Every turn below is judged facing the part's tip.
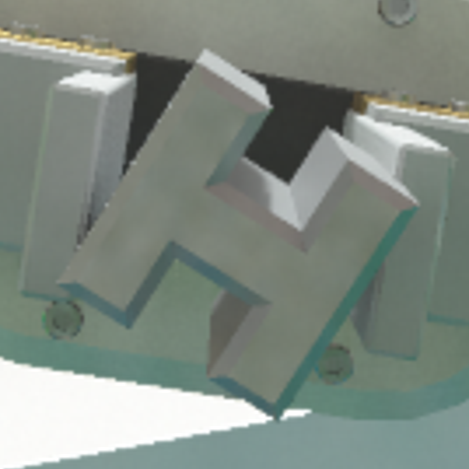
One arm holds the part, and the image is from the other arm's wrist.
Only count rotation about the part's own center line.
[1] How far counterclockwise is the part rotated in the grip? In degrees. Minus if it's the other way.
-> -23
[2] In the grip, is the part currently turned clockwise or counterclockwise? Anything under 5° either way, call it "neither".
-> Clockwise
